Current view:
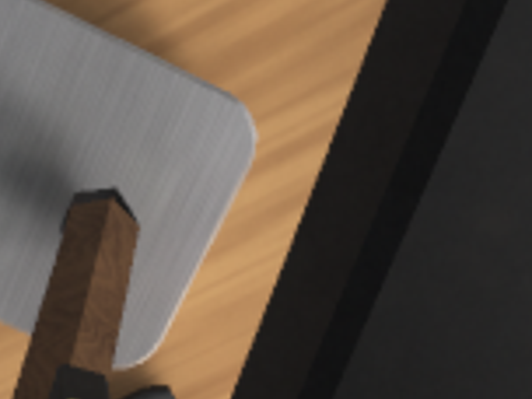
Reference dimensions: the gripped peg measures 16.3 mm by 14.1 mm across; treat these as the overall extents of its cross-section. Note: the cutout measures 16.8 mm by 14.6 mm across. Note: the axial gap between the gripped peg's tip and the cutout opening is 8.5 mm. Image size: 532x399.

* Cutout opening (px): (98, 226)
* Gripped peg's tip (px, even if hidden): (100, 232)
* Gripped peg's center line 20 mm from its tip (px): (87, 282)
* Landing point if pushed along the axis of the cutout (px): (99, 226)
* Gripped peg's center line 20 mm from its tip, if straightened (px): (104, 249)
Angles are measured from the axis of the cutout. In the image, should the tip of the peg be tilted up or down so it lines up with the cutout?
down
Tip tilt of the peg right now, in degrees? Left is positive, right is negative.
-8°
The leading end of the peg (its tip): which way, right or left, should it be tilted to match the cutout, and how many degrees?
Left, 8°
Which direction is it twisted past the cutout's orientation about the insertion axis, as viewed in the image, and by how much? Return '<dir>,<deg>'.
counterclockwise,8
